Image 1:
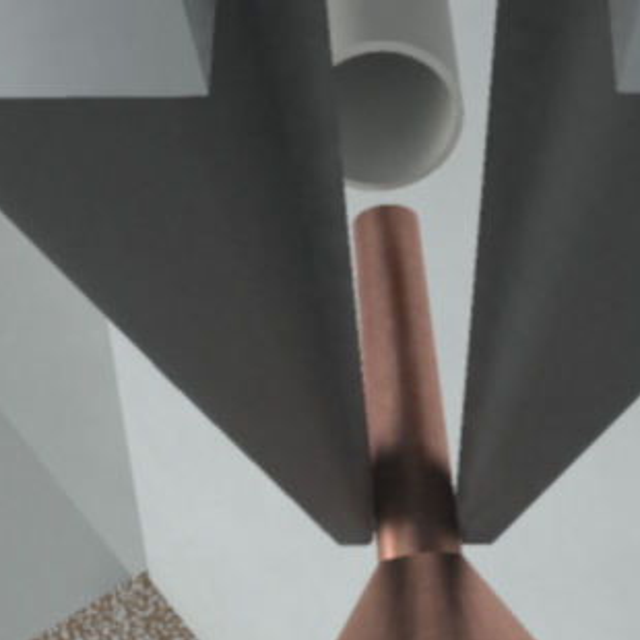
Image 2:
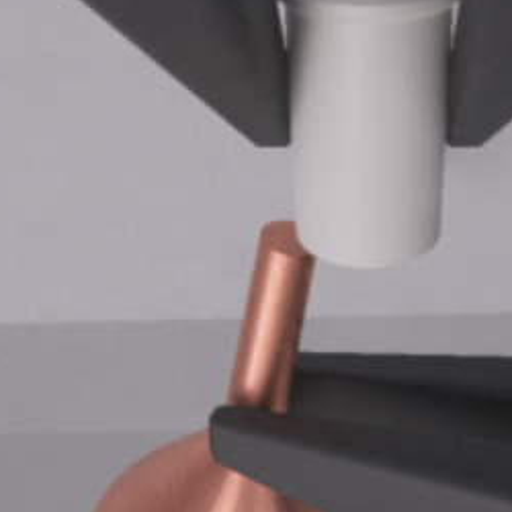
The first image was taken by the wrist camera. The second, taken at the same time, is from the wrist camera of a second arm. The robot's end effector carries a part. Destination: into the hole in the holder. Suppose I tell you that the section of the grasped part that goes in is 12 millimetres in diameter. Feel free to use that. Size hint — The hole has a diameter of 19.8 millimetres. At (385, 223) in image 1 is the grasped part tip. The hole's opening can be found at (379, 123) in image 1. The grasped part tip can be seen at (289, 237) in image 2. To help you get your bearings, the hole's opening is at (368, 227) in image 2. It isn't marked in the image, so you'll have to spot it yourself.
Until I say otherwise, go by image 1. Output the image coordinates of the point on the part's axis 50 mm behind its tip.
(420, 564)
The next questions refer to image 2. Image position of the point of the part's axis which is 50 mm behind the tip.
(249, 438)
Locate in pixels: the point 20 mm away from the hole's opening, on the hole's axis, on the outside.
(368, 329)
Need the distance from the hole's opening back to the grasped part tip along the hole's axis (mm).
3.9 mm
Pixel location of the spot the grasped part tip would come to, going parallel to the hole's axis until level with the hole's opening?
(288, 216)
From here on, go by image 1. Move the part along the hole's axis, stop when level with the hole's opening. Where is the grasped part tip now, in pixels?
(383, 201)
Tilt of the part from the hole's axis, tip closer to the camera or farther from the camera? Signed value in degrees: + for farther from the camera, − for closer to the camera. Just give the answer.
-13
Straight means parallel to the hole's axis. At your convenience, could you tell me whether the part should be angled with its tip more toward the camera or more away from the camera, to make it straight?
Away
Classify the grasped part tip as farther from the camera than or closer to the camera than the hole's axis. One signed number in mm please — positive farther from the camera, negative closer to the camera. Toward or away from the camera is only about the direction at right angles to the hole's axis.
13.1
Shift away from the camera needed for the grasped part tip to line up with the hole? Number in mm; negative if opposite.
-13.1
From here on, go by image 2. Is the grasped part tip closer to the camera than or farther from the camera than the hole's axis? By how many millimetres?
Farther, 4.1 mm
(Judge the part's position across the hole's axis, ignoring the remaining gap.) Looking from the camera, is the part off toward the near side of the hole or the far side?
Far side
